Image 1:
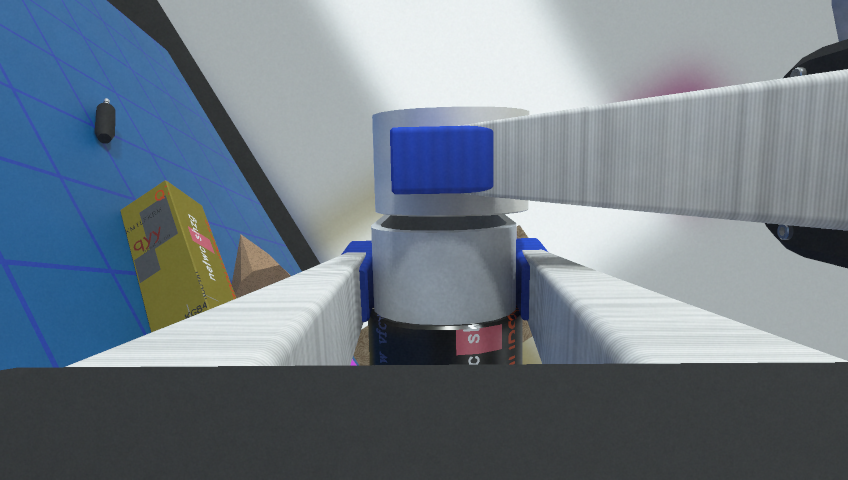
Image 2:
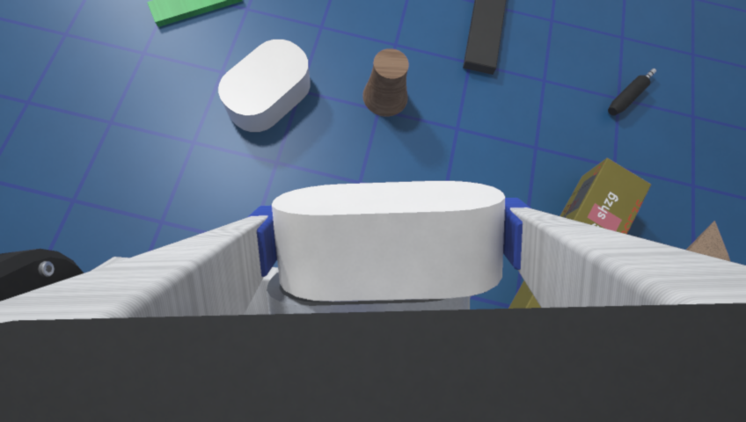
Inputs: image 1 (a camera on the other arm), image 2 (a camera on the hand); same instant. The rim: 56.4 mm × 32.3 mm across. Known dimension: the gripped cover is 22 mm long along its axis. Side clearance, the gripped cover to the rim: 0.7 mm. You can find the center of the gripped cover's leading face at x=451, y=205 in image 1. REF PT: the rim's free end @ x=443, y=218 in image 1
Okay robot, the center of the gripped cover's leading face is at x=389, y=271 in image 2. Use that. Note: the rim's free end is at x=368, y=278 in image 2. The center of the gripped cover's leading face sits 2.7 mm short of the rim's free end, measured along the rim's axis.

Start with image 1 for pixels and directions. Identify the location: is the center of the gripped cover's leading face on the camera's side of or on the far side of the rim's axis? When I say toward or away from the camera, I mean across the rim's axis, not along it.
Far side
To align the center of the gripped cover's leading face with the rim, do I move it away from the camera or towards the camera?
Towards
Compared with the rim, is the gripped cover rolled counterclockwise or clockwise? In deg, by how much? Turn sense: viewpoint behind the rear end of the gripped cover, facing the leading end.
Clockwise, 1°
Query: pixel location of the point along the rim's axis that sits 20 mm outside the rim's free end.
x=441, y=136
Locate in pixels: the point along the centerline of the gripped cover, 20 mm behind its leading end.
x=450, y=127
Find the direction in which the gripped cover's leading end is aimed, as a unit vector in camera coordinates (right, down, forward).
[0.02, 0.99, 0.14]
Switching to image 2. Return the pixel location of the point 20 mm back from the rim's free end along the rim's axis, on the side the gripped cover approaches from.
x=365, y=209
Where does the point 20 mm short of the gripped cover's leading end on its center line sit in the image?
x=387, y=201
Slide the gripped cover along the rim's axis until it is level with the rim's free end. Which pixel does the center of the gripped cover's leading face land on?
x=389, y=280
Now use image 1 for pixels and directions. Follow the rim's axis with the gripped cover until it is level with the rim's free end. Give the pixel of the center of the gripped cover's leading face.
x=451, y=215
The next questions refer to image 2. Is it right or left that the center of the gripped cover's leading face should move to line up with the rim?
Left
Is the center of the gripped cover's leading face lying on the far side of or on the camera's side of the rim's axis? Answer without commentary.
Camera's side
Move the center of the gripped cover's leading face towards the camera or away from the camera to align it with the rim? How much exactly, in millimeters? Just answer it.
Away, 2 mm
